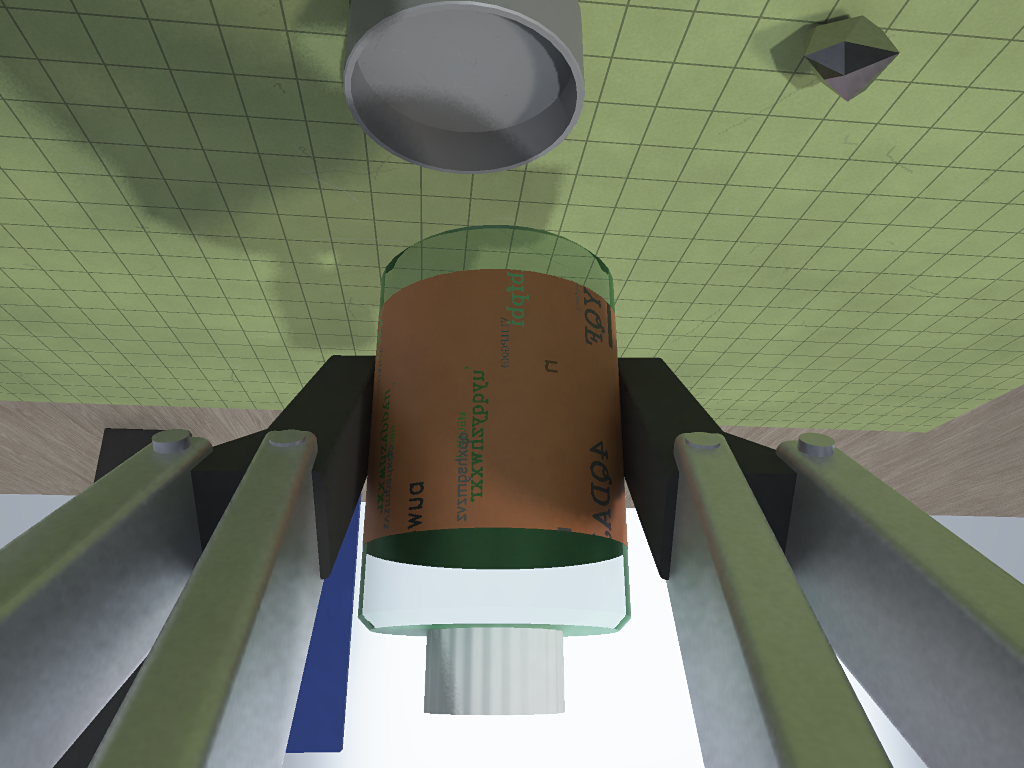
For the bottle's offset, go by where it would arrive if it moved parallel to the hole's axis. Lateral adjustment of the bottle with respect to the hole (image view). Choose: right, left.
Left
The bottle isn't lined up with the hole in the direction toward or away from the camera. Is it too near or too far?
Too near
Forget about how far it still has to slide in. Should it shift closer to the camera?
No
